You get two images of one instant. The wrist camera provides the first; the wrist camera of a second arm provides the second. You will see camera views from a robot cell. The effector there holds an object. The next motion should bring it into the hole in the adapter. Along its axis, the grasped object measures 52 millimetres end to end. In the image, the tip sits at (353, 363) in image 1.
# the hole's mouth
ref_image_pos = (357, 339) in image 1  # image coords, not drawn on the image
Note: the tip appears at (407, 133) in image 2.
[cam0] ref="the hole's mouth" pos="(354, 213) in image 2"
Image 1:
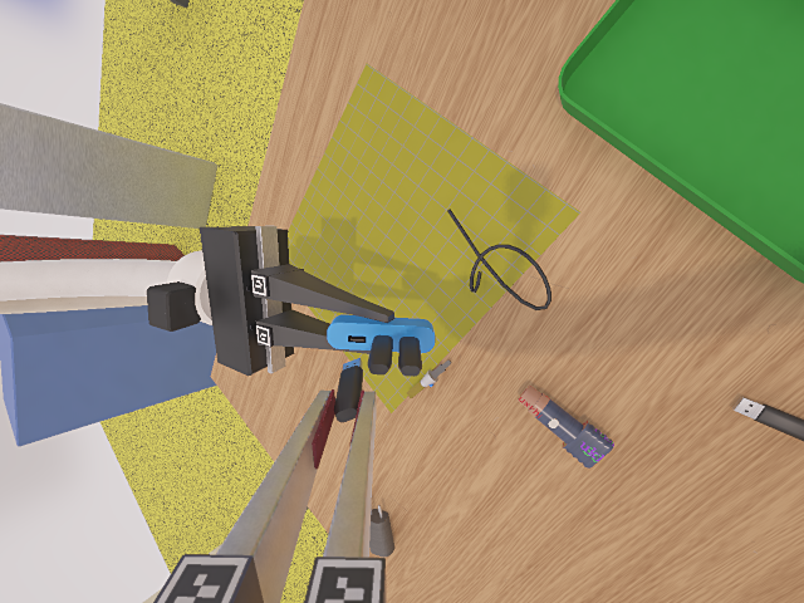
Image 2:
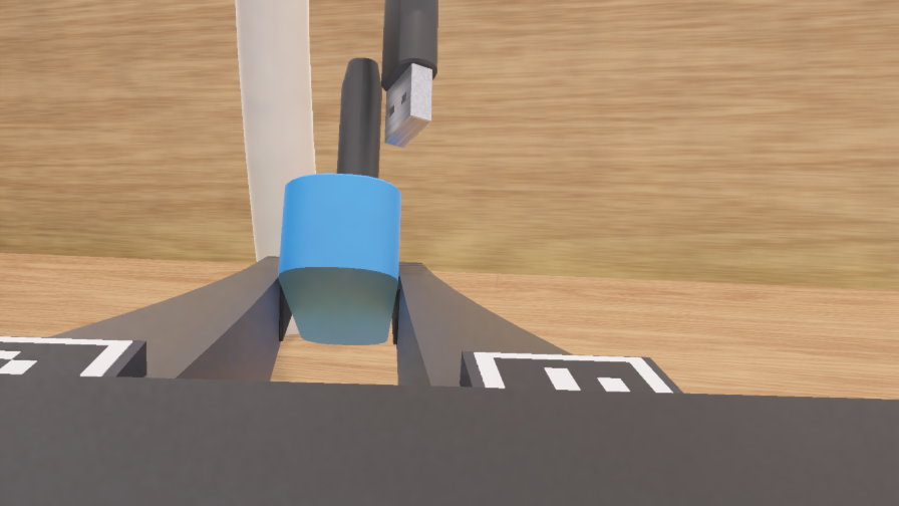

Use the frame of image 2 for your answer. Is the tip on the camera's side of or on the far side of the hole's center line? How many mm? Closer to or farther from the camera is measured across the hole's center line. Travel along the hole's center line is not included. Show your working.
Image 2: tip at (407, 133), hole at (354, 213)
Image 1: tip at (353, 363), hole at (357, 339)
Let g be the gap along the axis, d the offset away from image 2's camera, and s the offset to the right in image 2
s ≈ 9.5 mm
In image 2 it looks 16.3 mm out along the axis: 0.95 g - 0.31 d + 0.01 s = 16.3
In image 1 it looks 2.9 mm across the axis (right is positive): 0.96 d + 0.29 s = 2.9
Solving: g = 17.1 mm, d = 0.2 mm
Answer: Far side, 0.2 mm

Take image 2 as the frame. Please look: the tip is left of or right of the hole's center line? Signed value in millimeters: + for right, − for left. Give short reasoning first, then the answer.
Tip at (407, 133), hole at (354, 213)
Gap along the axis ≈ 17.0 mm
Pushed straight in, it lands at (404, 216)
Its miss has a component of 50.5 px right
Scale that way ≈ 5.31 px/mm
Offset = 50.5 / 5.31 = 9.5 mm
Answer: 9.5

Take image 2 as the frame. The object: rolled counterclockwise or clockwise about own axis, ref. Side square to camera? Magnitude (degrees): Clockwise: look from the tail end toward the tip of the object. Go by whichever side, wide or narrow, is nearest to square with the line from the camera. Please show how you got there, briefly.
Across its tip, its midline runs from (397, 130) to (417, 135)
Square to the camera, that would run from (395, 132) to (418, 133)
So it's rolled about 26° counterclockwise
Answer: Counterclockwise, 26°

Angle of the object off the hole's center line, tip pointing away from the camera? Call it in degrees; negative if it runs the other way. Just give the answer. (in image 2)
-6

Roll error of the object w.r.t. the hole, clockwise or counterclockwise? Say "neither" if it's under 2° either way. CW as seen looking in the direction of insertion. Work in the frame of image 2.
Counterclockwise

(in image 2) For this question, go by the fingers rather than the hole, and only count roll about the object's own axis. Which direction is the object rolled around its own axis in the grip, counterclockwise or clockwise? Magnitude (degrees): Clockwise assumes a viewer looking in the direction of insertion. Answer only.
Counterclockwise, 21°
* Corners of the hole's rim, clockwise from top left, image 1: (348, 335), (366, 336), (366, 343), (348, 342)
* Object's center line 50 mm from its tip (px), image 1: (347, 413)
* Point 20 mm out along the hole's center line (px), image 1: (352, 352)
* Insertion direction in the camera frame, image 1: [0.01, -0.29, 0.96]
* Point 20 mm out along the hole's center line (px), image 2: (359, 116)
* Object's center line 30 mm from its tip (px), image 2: (411, 6)
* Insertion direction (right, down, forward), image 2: [-0.02, 0.96, -0.27]
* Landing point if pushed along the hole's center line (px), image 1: (356, 351)
